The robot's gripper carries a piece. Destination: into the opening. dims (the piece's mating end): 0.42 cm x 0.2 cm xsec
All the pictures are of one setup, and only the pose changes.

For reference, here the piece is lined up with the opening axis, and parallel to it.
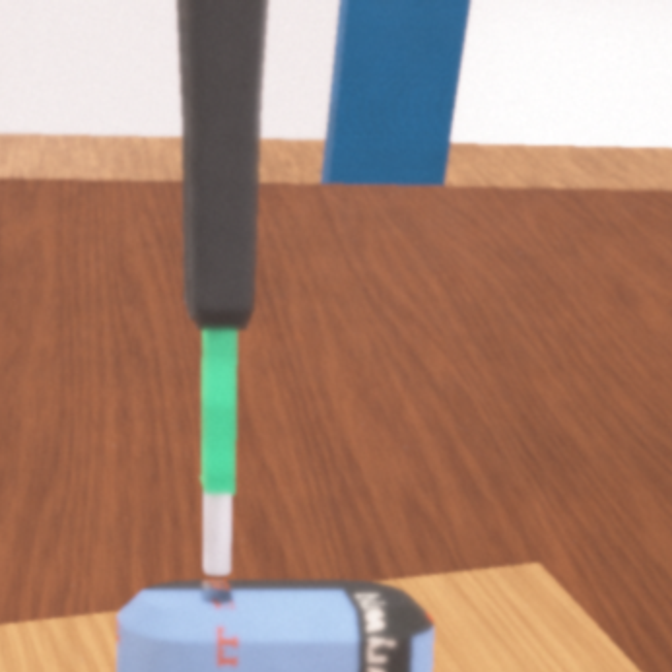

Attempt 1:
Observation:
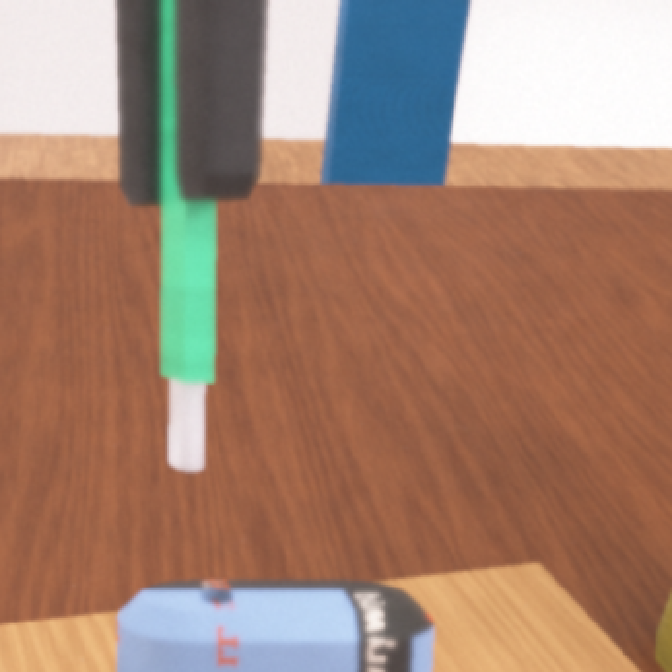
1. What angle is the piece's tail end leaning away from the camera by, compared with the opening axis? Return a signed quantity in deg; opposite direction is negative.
0.0
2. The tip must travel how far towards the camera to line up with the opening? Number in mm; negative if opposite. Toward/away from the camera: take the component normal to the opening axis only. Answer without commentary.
-4
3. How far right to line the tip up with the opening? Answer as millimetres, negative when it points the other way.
2
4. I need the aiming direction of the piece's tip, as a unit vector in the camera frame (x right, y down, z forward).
[0.00, 0.99, 0.17]

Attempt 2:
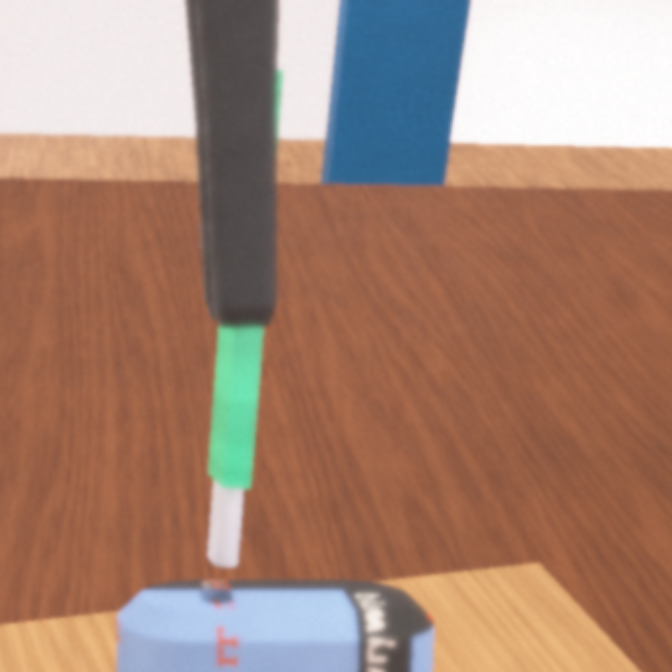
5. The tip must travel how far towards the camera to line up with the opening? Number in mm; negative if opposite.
2
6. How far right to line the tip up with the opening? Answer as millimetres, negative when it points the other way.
0
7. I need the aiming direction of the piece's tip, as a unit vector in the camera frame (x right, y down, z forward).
[-0.06, 0.98, 0.17]
